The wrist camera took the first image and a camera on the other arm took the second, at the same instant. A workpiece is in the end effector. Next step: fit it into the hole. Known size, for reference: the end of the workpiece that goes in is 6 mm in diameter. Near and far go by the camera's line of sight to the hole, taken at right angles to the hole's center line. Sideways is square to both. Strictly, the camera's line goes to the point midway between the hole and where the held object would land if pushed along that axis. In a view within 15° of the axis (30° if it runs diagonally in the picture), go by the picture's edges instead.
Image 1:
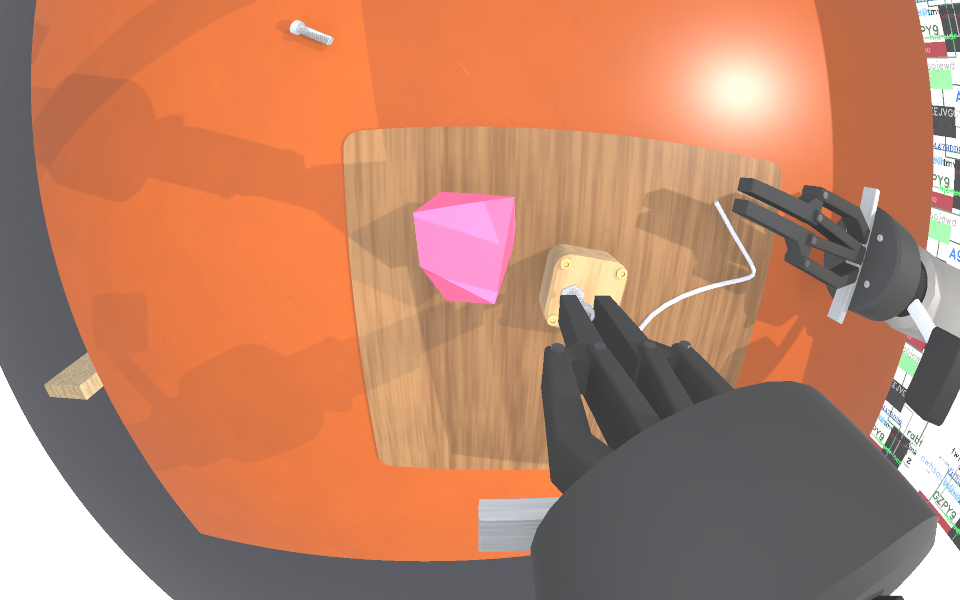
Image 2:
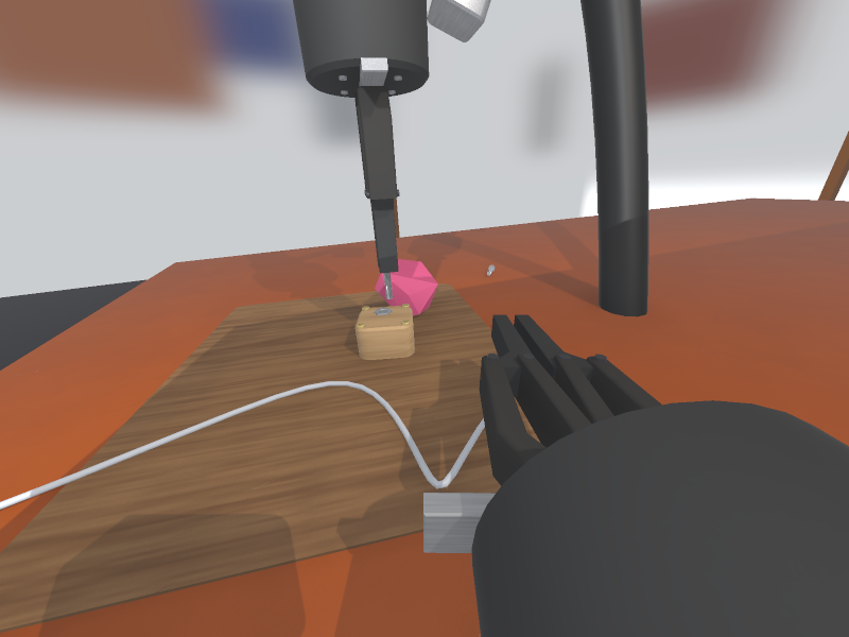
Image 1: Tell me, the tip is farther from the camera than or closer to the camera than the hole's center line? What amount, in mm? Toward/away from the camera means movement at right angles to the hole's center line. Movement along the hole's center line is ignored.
6.9 mm closer
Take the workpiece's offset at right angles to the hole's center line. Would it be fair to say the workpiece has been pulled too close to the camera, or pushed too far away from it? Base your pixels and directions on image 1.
pulled
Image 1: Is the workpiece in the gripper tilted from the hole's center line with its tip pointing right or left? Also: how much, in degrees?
Hard to tell from this view: somewhere between 17.0° left and 22.0° right. I'd look again from closer, or from another side.
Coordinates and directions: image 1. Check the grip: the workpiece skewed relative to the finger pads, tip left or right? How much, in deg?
Can't tell exactly from this view: somewhere between 25.0° left and 26.0° right. I'd look again from closer, or from another side.
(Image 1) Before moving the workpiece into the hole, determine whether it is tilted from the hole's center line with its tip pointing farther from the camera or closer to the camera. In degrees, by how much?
Unclear from this view: probably between 23.0° closer and 16.0° farther. I'd look again from closer, or from another side.
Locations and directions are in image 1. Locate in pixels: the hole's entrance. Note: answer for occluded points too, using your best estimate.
[572, 298]
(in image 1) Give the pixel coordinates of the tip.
[573, 293]
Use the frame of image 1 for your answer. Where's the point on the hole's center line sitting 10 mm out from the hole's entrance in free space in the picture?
[575, 304]
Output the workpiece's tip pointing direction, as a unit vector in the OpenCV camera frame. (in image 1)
[0.02, -0.37, 0.93]
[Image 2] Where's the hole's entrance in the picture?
[383, 310]
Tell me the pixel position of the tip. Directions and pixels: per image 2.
[389, 298]
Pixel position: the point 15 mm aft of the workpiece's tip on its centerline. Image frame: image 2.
[387, 281]
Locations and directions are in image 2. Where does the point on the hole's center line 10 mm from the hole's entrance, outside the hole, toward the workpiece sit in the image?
[381, 300]
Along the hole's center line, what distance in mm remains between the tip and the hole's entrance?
10.0 mm
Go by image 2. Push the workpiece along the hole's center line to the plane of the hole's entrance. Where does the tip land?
[390, 309]
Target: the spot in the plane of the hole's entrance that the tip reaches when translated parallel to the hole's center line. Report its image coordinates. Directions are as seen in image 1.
[569, 286]
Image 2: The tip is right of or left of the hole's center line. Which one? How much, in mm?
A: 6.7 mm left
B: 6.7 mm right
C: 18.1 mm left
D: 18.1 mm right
B
